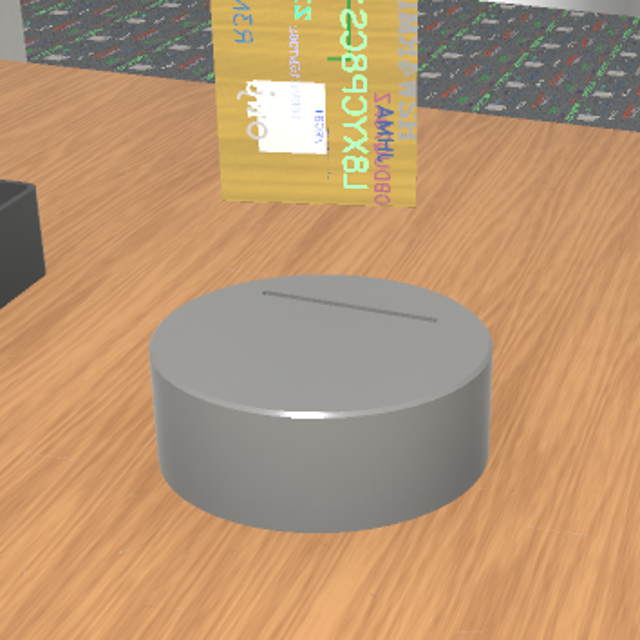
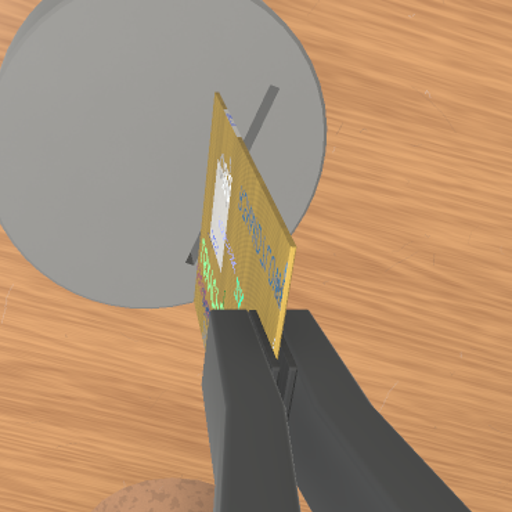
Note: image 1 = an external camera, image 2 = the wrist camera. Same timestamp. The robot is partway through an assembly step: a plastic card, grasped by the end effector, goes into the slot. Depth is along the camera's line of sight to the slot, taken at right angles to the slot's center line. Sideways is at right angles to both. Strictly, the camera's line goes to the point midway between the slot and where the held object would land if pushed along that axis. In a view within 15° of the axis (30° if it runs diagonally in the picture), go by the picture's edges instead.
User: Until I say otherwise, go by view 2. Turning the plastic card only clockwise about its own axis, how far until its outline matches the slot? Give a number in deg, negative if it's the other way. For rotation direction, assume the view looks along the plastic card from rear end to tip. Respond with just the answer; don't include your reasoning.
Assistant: 19
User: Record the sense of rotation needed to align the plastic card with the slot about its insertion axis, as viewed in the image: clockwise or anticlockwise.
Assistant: clockwise
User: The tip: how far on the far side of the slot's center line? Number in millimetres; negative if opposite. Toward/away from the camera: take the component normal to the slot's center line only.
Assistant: -11.4
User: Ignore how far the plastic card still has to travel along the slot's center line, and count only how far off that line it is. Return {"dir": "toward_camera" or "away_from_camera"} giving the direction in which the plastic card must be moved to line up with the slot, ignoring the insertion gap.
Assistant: {"dir": "away_from_camera"}
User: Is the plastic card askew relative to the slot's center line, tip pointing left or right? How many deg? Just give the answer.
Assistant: 0°
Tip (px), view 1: (319, 203)
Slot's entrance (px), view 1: (349, 306)
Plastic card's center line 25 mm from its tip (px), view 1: (317, 116)
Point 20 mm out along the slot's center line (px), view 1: (348, 243)
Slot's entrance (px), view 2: (229, 180)
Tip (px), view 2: (205, 203)
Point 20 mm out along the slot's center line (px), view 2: (240, 206)
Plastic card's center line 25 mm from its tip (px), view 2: (218, 245)
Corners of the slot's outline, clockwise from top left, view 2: (270, 84), (279, 88), (194, 265), (185, 262)
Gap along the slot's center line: 36.2 mm
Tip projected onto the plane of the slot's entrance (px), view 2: (190, 155)
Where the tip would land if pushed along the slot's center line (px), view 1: (322, 321)
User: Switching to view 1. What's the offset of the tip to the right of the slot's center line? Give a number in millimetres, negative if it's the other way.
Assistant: -7.9
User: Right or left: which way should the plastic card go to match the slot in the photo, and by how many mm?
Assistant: Right, 7.9 mm
